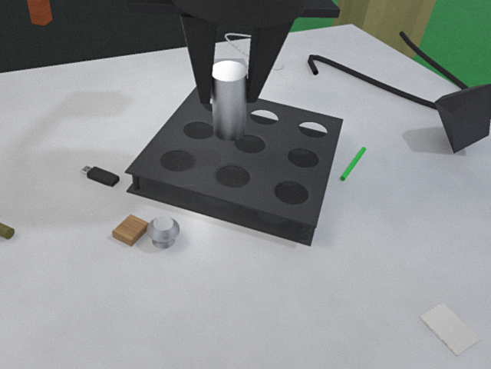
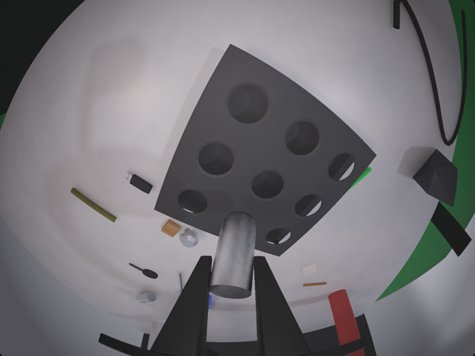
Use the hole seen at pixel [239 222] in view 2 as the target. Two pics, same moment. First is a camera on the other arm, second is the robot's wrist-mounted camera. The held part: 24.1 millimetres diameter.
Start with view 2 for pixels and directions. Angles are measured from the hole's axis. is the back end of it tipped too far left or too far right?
left
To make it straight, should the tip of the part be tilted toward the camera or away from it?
The tip should be tilted 4° away from the camera.
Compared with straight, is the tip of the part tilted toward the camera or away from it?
The tip is tilted 4° toward the camera.
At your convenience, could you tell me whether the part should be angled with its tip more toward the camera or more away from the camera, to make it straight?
Away
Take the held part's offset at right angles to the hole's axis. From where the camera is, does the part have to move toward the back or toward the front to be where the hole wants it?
back
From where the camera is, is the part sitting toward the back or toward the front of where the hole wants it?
front
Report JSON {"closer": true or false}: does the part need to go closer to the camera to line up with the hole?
{"closer": false}
